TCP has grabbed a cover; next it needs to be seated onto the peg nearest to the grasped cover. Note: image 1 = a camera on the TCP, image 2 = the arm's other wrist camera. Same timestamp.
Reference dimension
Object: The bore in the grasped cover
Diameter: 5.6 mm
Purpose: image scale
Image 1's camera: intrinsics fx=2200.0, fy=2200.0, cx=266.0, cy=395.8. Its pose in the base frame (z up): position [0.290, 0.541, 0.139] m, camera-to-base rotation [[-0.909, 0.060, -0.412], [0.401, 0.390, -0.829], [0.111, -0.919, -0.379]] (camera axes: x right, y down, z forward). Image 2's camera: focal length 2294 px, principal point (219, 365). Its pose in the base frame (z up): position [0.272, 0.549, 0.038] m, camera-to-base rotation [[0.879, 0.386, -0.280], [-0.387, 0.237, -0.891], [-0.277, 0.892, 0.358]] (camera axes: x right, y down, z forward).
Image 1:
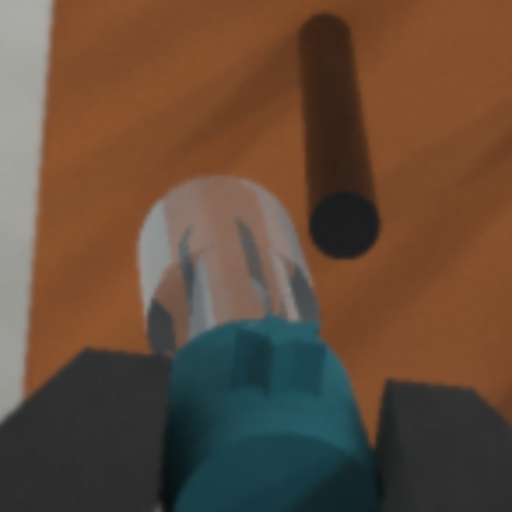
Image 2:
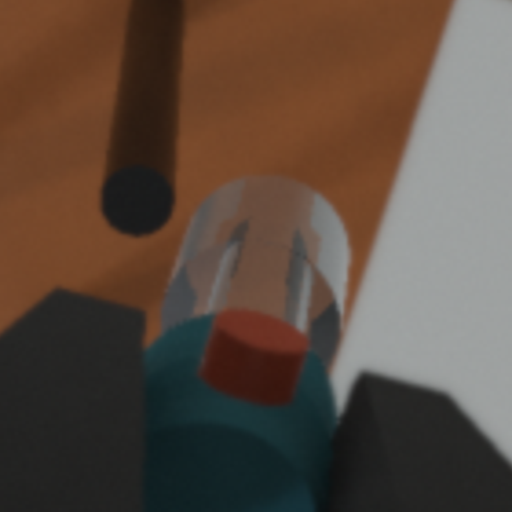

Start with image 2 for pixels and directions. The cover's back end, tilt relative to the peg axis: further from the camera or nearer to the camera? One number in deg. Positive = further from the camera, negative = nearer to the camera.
-1
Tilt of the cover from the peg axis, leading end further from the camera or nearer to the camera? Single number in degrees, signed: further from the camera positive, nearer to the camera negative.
1
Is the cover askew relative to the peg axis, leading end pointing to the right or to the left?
Right
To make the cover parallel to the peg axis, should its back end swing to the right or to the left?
Right
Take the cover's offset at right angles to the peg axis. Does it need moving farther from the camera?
No.
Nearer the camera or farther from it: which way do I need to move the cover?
Nearer the camera.
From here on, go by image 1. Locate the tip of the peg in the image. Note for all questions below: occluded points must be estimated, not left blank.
(344, 226)
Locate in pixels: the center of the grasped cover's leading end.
(217, 250)
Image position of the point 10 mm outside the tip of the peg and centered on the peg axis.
(348, 269)
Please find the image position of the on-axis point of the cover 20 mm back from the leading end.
(239, 352)
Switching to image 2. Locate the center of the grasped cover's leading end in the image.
(266, 253)
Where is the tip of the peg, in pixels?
(137, 201)
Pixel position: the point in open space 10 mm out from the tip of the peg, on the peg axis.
(132, 246)
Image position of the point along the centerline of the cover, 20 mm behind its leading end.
(244, 351)
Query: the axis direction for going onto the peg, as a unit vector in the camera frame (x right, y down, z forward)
[0.00, -0.37, 0.93]
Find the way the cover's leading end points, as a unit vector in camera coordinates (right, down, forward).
[0.09, -0.35, 0.93]
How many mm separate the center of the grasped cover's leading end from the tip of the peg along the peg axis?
6.4 mm
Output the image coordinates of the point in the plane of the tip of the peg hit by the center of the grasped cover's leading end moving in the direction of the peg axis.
(264, 224)
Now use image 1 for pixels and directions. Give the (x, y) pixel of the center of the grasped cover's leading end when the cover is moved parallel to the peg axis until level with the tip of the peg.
(219, 223)
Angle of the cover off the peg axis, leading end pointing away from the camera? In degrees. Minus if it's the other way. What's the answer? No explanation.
-1
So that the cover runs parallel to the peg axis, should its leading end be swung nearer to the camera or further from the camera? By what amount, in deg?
1° further
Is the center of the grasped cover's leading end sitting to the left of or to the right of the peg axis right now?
Left
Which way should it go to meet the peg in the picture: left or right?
Right
